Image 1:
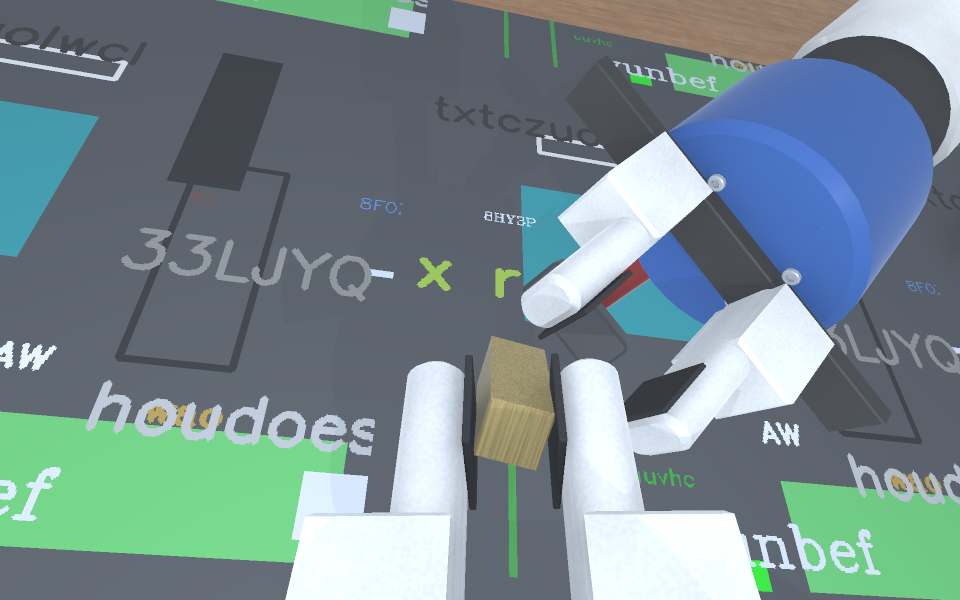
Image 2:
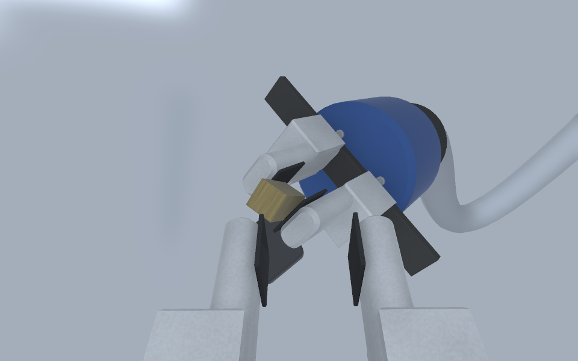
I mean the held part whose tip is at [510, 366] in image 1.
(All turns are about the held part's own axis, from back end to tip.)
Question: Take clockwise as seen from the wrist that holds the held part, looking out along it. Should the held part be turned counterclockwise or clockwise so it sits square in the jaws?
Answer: counterclockwise
